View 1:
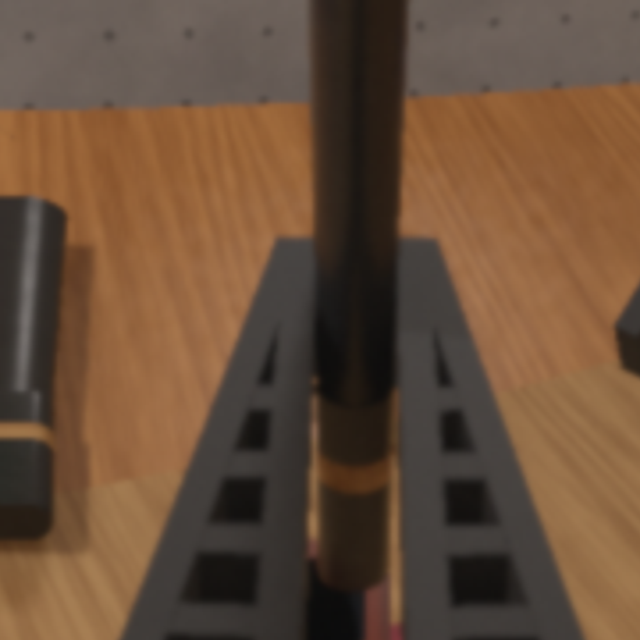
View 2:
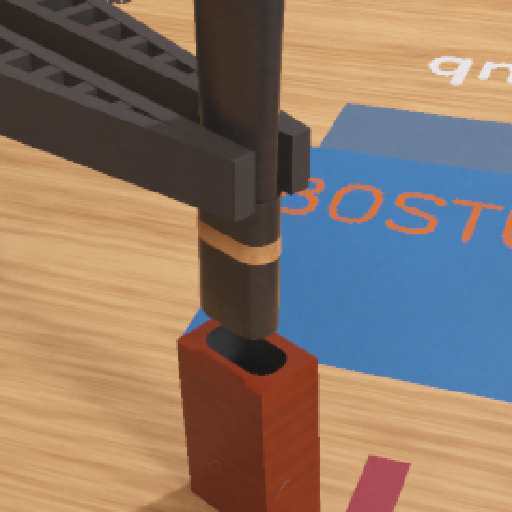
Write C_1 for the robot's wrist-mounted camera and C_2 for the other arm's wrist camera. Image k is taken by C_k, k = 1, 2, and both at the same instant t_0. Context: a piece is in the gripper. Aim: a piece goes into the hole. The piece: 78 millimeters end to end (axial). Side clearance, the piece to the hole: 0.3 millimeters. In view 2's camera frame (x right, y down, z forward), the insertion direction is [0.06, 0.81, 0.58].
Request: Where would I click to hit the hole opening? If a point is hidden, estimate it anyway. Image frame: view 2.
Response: (245, 348)
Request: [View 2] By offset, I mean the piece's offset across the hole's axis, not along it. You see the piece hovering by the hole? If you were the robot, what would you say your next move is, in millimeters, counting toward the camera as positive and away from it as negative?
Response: -2 mm
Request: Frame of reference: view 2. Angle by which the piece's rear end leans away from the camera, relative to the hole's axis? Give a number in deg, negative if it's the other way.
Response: +3
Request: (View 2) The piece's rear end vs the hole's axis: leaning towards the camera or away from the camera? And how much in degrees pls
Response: away, 3°
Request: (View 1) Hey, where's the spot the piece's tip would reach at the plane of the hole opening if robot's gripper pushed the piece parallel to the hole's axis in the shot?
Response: (347, 599)
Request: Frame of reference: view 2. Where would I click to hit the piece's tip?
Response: (239, 317)
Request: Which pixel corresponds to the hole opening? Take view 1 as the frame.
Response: (328, 605)
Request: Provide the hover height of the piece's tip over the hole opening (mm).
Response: 8 mm
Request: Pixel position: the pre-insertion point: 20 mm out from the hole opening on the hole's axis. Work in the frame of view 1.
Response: (342, 466)
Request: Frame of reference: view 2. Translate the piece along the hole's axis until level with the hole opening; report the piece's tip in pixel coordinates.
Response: (241, 357)
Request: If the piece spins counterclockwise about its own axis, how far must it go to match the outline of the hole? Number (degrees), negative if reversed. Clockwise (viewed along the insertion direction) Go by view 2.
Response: 0
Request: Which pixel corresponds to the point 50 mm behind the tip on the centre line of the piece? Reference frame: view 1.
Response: (357, 130)
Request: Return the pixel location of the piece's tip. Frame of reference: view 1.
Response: (353, 543)
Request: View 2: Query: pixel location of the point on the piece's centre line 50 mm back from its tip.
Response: (238, 23)
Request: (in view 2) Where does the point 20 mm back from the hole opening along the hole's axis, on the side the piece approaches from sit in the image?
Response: (240, 250)
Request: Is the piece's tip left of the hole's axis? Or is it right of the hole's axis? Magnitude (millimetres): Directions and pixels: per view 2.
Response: left, 1 mm
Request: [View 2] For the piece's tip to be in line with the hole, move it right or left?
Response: right
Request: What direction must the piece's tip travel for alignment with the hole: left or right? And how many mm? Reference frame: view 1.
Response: left, 2 mm
